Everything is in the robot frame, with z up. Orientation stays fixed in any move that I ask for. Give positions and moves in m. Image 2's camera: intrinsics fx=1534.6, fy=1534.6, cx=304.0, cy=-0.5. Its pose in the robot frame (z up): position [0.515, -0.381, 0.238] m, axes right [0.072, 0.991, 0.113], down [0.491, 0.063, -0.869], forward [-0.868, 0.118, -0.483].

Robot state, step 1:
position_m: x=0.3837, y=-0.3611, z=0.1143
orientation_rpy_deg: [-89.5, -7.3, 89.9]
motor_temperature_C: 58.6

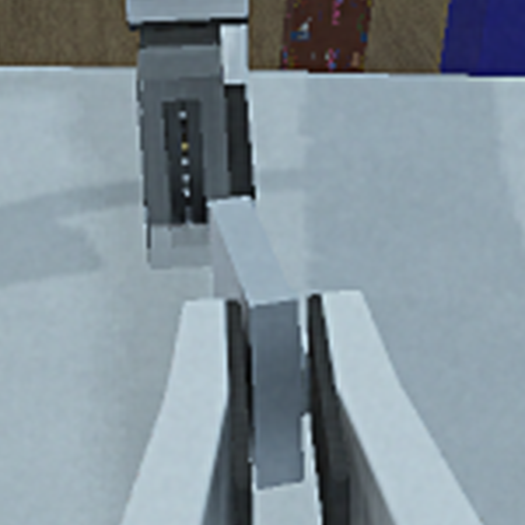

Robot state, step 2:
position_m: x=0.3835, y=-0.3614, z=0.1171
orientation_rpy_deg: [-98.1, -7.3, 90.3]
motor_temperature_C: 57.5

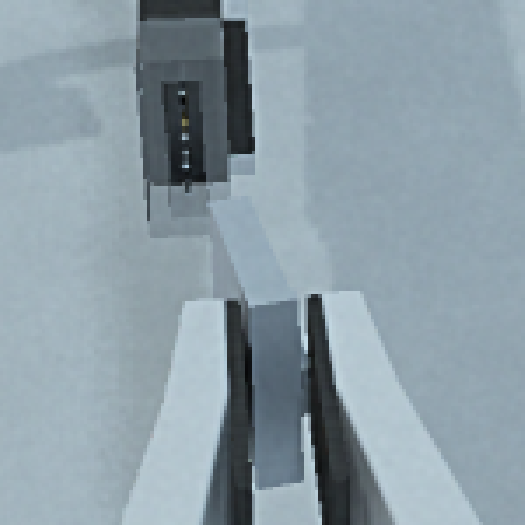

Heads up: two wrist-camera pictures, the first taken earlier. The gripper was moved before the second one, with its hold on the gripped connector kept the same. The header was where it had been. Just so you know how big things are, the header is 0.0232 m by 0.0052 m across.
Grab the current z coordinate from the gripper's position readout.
0.1171 m
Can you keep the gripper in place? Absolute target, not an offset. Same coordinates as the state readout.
x=0.3835, y=-0.3614, z=0.1171
